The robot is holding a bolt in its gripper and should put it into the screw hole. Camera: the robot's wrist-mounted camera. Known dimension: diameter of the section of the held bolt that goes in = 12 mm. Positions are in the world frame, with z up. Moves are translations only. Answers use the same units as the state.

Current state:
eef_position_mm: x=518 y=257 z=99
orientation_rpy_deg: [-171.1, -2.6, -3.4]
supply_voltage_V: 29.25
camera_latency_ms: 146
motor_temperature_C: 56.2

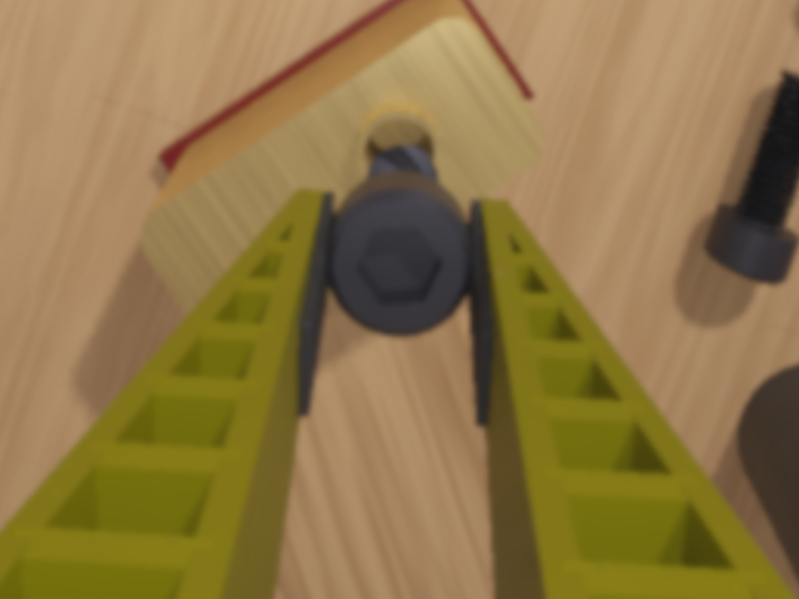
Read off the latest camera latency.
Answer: 146 ms

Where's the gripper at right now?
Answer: x=518 y=257 z=99
